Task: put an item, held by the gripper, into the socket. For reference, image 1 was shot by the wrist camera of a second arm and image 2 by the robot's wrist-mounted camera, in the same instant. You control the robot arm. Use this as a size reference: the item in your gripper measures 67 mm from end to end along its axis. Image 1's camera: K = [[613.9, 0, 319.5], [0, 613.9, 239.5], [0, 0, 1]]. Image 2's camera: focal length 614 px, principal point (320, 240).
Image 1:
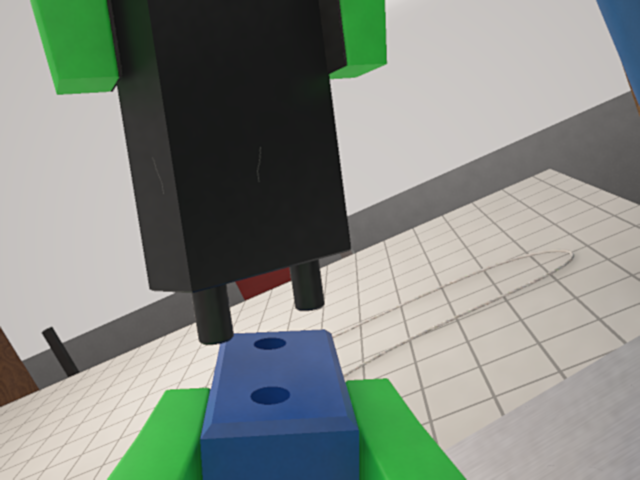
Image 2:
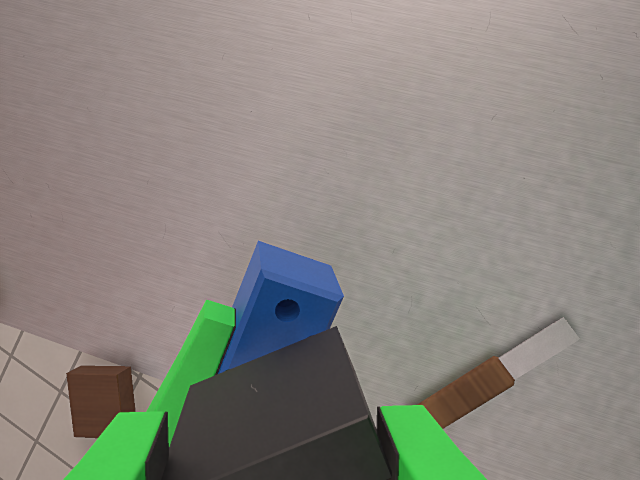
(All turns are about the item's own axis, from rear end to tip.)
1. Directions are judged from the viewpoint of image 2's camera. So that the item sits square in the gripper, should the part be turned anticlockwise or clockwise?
Clockwise
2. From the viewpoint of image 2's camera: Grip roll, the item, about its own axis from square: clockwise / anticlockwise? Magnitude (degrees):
22 degrees anticlockwise
